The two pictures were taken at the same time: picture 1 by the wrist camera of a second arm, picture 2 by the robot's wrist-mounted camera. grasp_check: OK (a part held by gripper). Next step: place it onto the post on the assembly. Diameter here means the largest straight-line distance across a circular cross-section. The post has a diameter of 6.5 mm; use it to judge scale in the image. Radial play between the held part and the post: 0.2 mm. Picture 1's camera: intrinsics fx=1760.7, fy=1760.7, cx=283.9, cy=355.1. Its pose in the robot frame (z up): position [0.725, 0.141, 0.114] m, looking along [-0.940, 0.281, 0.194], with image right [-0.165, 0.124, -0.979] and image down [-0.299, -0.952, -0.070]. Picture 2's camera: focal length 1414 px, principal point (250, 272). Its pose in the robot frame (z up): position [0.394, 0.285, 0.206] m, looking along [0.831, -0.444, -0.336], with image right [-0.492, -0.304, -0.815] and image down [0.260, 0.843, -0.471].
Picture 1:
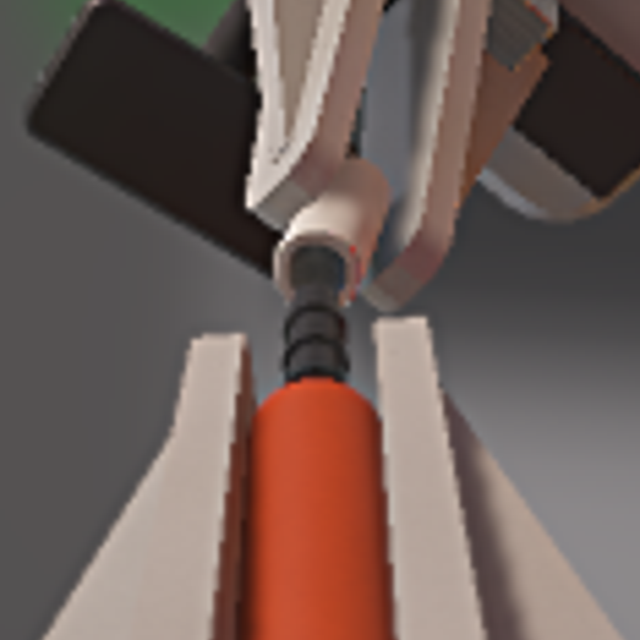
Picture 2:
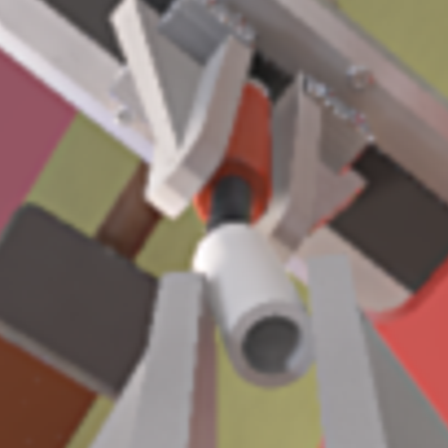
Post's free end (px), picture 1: (315, 305)
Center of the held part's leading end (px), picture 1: (316, 272)
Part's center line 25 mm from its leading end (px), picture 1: (347, 205)
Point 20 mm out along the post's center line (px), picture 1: (314, 231)
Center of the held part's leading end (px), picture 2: (234, 261)
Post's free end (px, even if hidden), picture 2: (227, 245)
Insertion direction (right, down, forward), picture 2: [0.01, -0.29, 0.96]
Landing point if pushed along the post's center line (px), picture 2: (237, 232)
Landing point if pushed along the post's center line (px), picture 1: (317, 324)
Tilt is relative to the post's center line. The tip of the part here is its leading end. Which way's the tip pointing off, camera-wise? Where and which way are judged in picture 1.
Toward the camera.
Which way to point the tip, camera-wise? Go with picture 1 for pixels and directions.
Away from the camera.
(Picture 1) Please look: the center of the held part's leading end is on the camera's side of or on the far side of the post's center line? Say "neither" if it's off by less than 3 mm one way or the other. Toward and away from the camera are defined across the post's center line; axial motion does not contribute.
neither
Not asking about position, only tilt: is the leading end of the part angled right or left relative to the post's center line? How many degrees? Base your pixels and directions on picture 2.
Left, 10°
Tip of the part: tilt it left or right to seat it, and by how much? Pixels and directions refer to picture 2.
Right by 10°
